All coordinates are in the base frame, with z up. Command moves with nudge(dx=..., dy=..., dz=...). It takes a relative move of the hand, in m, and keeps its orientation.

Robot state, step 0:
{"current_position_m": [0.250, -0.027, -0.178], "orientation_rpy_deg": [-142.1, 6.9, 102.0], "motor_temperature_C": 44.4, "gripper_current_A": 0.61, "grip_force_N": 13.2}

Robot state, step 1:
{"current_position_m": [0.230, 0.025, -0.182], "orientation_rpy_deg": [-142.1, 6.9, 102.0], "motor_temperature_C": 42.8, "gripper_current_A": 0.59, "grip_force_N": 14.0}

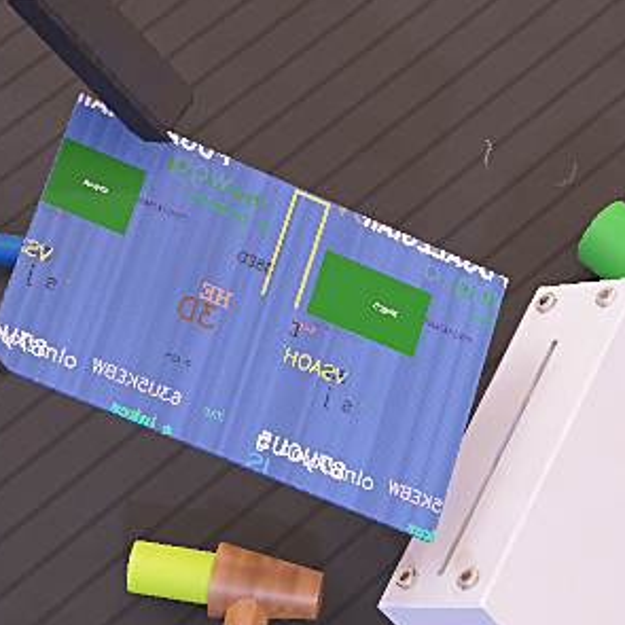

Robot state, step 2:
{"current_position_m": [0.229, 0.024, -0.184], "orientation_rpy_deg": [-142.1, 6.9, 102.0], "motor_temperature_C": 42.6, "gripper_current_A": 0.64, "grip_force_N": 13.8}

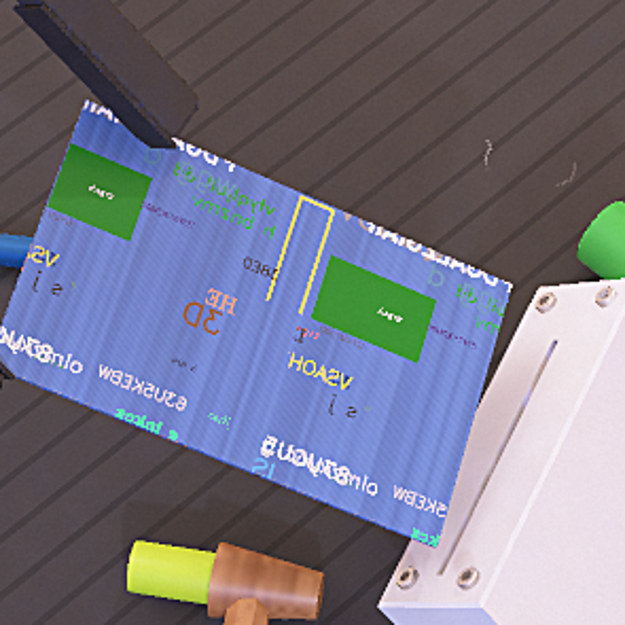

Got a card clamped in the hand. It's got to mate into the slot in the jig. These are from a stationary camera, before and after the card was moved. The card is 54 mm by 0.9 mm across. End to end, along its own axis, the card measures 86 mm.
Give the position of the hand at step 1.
[0.230, 0.025, -0.182]

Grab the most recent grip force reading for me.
13.8 N

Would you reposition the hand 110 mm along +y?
nudge(dx=0.000, dy=0.110, dz=0.000)
